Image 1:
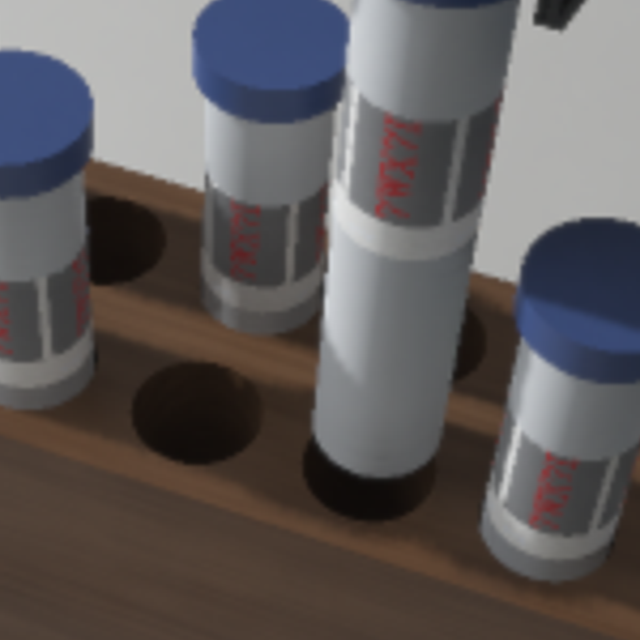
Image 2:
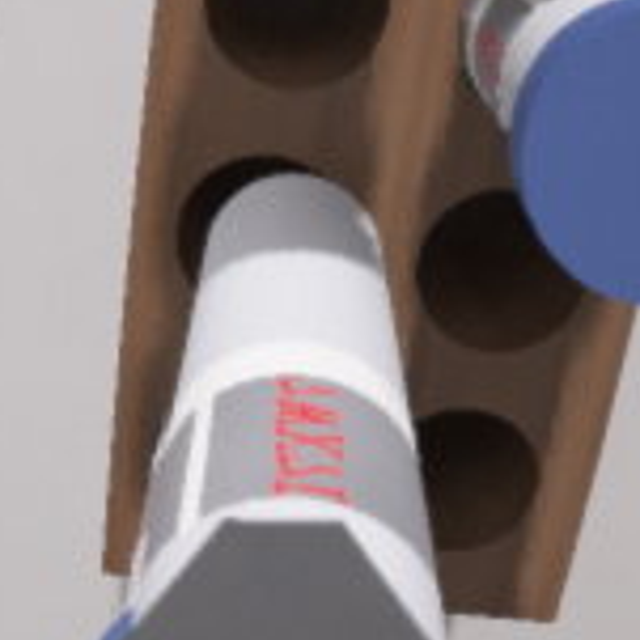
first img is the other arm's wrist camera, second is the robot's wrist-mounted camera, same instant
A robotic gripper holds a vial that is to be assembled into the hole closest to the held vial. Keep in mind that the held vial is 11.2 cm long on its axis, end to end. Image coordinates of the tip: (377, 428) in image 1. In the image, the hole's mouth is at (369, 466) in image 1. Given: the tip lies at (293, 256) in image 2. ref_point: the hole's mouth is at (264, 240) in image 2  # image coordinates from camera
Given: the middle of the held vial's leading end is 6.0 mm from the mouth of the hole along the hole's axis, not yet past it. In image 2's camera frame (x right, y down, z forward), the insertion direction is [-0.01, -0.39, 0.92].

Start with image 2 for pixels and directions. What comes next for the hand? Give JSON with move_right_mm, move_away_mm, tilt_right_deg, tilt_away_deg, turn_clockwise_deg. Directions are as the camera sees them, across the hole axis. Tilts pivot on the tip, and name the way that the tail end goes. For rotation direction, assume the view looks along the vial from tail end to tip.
{"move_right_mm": -4.0, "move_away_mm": 0.0, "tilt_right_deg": 0, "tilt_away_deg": 0, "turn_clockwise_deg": 0}
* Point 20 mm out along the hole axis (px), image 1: (378, 395)
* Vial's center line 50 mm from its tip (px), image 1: (404, 231)
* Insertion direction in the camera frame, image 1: [-0.06, 0.65, 0.76]
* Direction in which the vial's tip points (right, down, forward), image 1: [-0.06, 0.65, 0.76]
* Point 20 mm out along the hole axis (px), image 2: (259, 292)
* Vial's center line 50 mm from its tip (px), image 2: (290, 428)
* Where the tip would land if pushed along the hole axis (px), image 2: (293, 241)
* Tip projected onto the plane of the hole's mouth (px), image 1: (374, 449)

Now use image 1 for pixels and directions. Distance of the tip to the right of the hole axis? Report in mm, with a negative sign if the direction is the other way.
+0.5

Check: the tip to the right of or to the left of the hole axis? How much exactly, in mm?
Right, 0.5 mm
